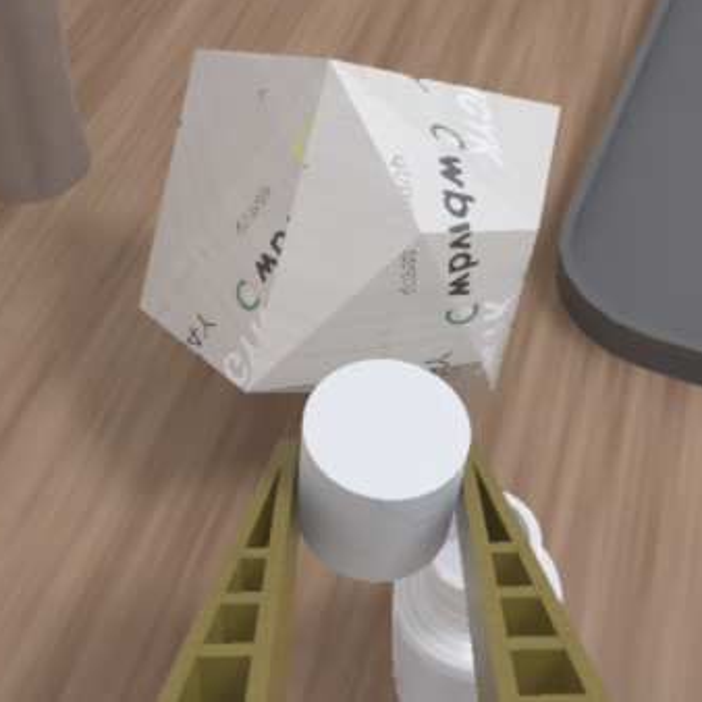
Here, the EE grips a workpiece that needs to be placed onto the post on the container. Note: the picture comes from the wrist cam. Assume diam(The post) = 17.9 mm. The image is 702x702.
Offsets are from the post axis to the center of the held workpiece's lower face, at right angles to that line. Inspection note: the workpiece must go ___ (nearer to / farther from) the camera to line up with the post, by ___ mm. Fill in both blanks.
Farther from, 3 mm
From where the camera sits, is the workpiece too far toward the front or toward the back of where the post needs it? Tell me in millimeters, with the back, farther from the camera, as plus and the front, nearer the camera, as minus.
-3 mm
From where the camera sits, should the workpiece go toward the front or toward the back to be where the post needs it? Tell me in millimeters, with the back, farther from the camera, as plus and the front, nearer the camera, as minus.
+3 mm
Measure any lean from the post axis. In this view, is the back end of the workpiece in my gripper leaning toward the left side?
No
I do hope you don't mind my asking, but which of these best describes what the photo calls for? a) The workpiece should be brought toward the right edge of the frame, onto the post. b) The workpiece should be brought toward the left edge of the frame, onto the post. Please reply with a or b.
a
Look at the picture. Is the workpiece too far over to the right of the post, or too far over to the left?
left
